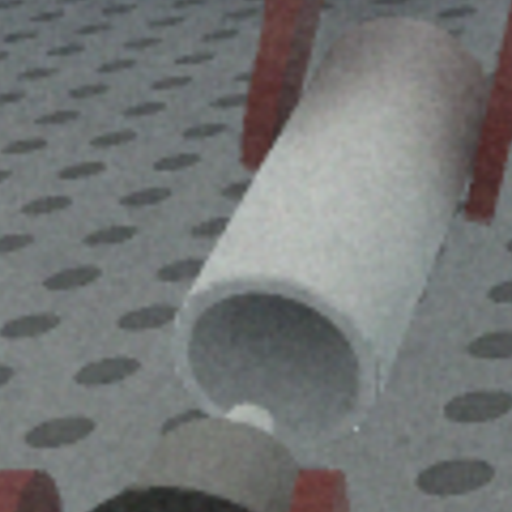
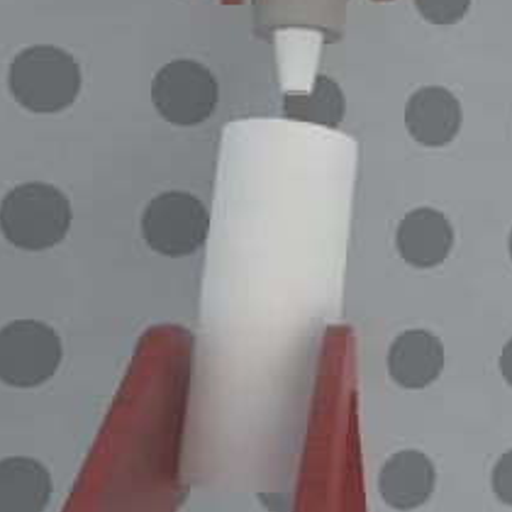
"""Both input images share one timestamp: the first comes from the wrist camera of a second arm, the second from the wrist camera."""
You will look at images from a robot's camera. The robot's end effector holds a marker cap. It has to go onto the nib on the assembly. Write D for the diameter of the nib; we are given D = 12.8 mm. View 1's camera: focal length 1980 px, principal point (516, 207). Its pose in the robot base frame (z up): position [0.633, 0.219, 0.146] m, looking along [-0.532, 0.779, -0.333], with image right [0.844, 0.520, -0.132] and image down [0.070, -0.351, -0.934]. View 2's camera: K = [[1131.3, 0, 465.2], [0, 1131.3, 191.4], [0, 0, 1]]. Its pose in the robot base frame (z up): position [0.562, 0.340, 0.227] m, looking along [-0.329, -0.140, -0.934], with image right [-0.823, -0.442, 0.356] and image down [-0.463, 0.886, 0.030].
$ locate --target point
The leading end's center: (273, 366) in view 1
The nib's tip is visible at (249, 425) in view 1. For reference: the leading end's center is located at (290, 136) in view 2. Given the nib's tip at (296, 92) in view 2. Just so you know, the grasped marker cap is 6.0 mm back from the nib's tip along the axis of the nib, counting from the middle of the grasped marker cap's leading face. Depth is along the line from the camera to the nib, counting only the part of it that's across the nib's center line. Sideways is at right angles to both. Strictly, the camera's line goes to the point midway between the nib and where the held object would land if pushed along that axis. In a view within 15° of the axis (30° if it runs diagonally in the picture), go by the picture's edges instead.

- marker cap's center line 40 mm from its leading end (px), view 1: (397, 111)
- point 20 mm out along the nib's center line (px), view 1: (302, 290)
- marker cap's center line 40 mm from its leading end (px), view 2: (252, 462)
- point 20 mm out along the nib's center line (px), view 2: (292, 248)
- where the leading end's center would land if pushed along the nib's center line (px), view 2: (292, 89)
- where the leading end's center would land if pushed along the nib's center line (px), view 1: (257, 409)
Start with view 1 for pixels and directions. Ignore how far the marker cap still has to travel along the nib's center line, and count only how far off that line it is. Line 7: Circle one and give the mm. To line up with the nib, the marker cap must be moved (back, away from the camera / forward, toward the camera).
Back, away from the camera, 1.6 mm
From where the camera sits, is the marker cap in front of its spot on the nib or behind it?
in front
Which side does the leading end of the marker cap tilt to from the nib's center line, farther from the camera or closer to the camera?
farther
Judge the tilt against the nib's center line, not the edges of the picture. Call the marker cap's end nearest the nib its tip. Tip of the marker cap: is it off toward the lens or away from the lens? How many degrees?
Away from the lens, 6°
